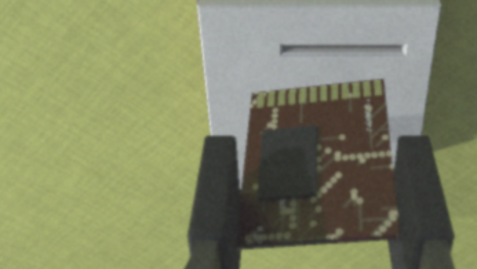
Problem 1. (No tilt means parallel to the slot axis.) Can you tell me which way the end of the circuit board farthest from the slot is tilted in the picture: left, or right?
Left

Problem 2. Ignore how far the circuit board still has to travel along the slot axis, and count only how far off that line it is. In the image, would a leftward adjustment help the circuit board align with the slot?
No

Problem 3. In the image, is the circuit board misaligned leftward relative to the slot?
Yes

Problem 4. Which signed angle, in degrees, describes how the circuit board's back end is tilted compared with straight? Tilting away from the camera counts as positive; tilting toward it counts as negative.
+10°

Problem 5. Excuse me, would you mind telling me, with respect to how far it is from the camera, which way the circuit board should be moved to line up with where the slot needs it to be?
Farther from the camera

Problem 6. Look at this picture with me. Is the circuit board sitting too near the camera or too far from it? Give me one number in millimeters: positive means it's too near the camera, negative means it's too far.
+2.8 mm

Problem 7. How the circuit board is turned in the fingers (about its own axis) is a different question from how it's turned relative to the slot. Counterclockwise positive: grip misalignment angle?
+11°

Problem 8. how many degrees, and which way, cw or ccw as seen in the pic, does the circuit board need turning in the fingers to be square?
11° cw

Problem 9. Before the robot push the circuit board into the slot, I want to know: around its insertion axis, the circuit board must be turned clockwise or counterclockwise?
Clockwise
